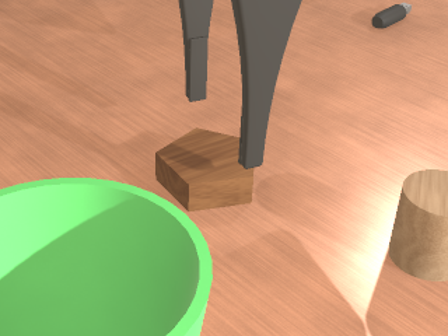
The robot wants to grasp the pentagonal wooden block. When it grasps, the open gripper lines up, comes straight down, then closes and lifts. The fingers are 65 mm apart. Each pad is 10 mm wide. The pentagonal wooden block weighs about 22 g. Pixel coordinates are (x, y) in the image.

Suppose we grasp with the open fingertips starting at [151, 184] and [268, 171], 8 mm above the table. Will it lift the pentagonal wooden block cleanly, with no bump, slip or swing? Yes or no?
Yes
